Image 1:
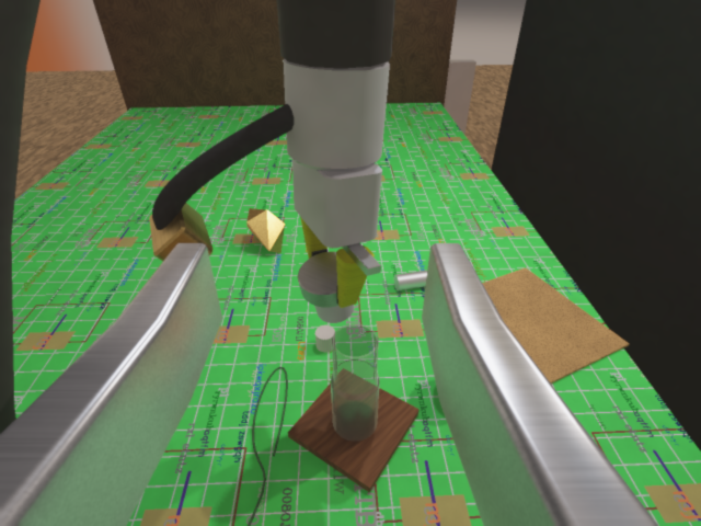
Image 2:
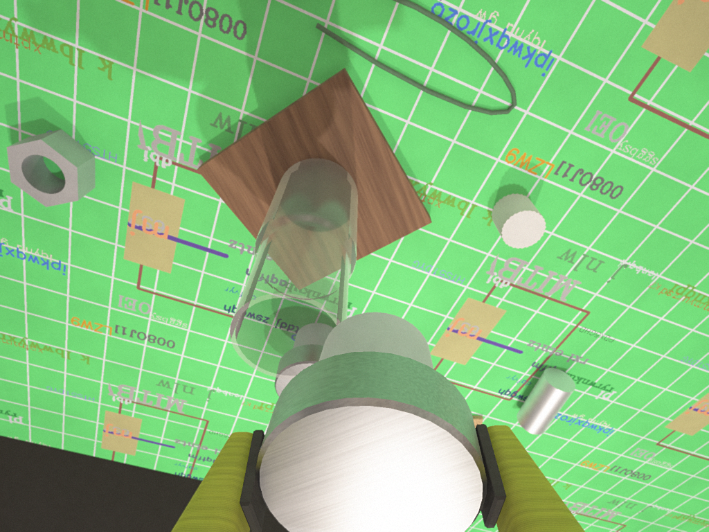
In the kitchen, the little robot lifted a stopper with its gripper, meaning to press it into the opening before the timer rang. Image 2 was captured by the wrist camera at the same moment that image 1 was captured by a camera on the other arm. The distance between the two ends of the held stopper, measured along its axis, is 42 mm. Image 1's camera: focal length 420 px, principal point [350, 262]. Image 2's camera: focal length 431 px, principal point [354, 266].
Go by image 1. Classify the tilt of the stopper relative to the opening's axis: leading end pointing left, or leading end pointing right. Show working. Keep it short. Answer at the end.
Leading end at [335, 308]
30 mm back along its center line: [329, 282]
If it were straight, that would be at [334, 279]
The difference has a component of 4.5 px left
At about 1.31 px/mm, that's 4.5 / 1.31 = 3.4 mm
Its tail end leans asin(3.4 / 30) = 7° that way, so its leading end points right
Answer: Right
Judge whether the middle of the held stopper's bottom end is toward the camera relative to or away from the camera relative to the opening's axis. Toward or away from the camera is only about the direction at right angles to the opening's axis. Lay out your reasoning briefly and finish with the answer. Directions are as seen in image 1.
Image 1: leading end at [335, 308], opening at [355, 340]
Image 2: leading end at [376, 358], opening at [288, 339]
Let g be the gap along the axis, d the offset away from image 1's camera, and s the offset to the right in image 1
s ≈ -15.3 mm
In image 1 it looks 25.3 mm out along the axis: 0.68 g + 0.73 d + 0.02 s = 25.3
In image 2 it looks 25.4 mm across the axis (right is positive): 0.99 d - 0.16 s = 25.4
Solving: g = 12.8 mm, d = 23.2 mm
Answer: Away
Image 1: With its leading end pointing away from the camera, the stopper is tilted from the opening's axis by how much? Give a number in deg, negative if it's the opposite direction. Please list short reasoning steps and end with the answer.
If it were straight, the stopper would be seen about 47° from end-on
It's seen about 41° from end-on
Its tail end leans 47 - 41 = 6° toward the camera, so its leading end points away from the camera
Answer: 6
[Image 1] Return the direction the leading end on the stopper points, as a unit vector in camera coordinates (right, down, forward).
[0.12, 0.72, 0.68]
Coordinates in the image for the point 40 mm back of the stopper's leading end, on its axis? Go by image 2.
[369, 481]
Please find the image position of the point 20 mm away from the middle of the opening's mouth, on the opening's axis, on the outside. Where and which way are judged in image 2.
[277, 389]
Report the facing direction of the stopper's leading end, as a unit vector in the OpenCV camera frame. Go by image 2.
[0.08, -0.42, 0.91]
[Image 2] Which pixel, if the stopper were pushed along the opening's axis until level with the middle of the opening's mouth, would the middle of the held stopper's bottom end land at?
[375, 328]
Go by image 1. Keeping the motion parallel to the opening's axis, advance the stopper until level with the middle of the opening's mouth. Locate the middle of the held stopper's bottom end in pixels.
[335, 319]
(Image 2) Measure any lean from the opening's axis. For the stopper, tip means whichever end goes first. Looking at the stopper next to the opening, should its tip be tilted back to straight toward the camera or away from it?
Its tip should be tilted back toward the camera.
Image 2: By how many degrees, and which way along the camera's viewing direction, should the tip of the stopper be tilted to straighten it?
8° toward the camera
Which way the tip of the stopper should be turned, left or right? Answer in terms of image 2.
It should be turned to the left.
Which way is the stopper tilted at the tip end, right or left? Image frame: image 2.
Right
